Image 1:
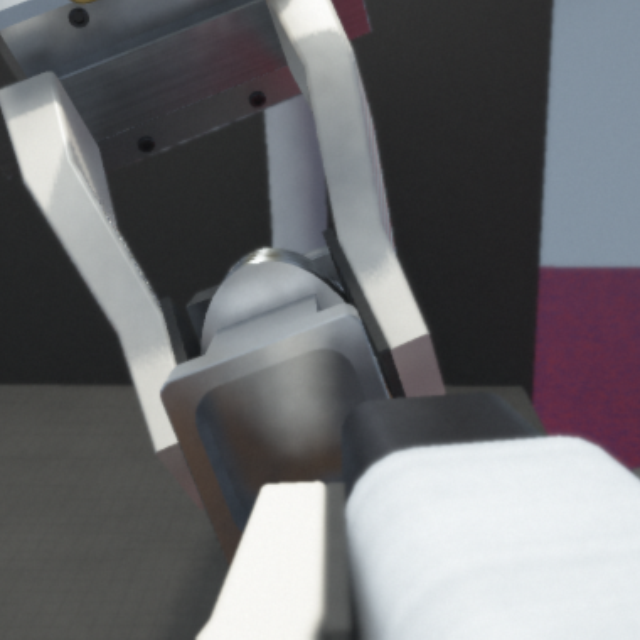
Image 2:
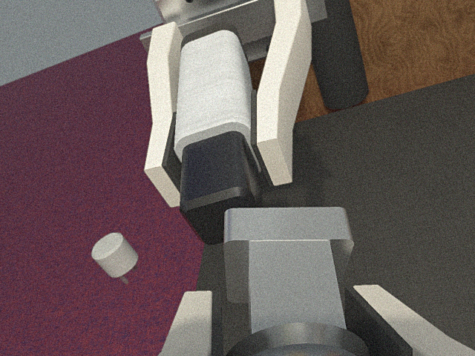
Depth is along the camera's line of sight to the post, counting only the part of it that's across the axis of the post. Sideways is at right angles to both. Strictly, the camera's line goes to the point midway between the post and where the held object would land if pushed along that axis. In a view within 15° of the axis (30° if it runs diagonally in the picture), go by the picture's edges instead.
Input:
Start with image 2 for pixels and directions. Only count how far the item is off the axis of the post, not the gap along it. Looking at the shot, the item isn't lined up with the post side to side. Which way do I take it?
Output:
Left
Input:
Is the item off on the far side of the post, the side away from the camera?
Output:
No
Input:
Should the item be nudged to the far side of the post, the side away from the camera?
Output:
Yes
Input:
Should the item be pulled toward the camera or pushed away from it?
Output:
pushed
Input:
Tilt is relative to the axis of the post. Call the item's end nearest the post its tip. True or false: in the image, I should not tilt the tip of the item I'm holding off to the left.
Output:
False
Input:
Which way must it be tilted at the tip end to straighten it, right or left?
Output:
left
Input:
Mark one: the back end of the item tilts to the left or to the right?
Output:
left
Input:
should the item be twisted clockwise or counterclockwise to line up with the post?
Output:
counterclockwise
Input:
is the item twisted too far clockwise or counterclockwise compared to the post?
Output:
clockwise
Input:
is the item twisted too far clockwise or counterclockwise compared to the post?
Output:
clockwise
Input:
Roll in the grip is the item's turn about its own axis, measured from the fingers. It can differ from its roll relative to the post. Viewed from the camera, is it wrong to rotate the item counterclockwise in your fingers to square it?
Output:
Yes
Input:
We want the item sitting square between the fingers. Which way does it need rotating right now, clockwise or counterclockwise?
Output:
It needs rotating clockwise, by 2°.
